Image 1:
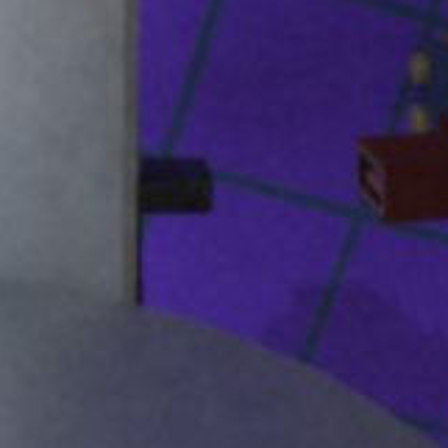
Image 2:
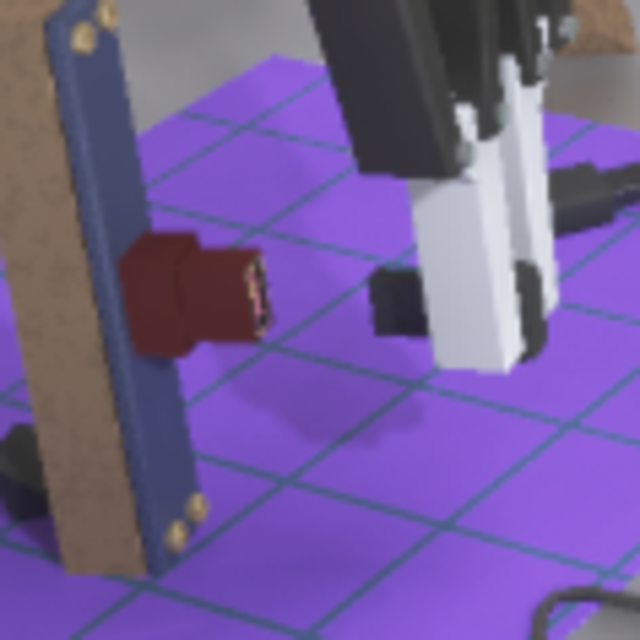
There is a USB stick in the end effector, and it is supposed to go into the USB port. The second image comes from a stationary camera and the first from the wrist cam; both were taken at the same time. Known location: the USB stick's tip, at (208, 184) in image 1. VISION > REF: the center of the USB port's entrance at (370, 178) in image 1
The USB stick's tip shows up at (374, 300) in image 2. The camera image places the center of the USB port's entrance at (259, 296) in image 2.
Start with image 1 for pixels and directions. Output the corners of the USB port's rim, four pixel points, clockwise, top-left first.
(359, 149), (382, 174), (381, 210), (358, 183)
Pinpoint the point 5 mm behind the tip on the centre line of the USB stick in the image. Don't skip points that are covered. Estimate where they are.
(171, 184)
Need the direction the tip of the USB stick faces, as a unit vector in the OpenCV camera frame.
[1.00, 0.00, 0.00]
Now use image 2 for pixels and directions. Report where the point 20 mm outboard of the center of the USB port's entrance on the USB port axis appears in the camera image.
(363, 299)
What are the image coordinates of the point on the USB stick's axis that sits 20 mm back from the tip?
(478, 308)
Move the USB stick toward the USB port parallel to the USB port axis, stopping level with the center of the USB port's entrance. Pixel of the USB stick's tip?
(257, 297)
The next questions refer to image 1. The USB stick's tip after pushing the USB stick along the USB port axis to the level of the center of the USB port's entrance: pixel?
(370, 174)
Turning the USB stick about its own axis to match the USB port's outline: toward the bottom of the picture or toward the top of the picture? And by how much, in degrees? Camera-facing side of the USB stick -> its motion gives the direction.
1 degree down
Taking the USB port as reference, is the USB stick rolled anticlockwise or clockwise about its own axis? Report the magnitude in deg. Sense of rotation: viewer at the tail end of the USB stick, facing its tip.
1 degree anticlockwise
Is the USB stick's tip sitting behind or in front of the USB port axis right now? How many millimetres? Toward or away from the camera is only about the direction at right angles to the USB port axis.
0.4 mm in front
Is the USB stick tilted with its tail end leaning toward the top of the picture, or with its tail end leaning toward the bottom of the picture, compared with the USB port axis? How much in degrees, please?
3 degrees up
